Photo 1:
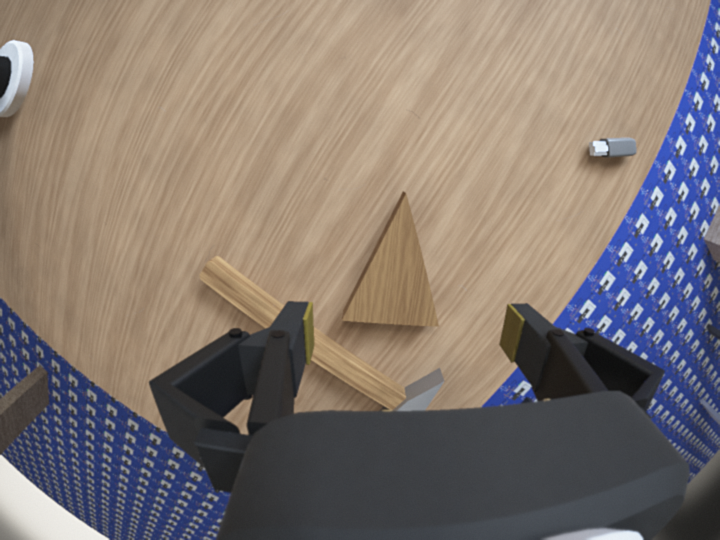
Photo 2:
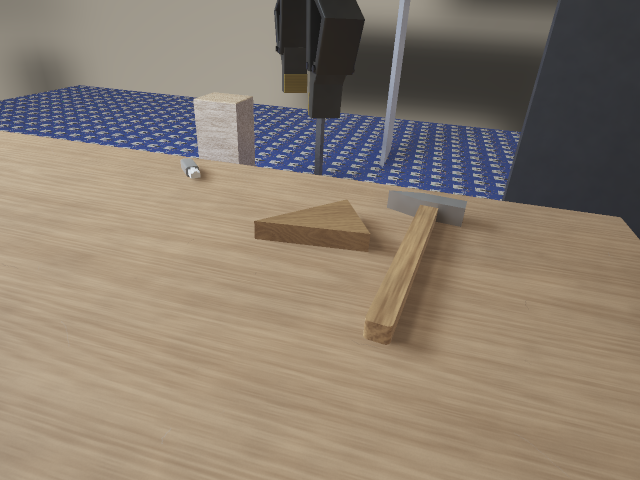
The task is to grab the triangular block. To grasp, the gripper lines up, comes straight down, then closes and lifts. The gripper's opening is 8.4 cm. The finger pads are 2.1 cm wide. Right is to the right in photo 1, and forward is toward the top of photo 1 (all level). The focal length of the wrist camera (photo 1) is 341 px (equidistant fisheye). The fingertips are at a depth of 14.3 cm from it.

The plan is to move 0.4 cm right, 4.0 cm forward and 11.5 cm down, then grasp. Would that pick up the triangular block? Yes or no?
Yes

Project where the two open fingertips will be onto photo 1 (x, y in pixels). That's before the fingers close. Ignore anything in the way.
[338, 198] and [454, 202]

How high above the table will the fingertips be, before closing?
1.1 cm
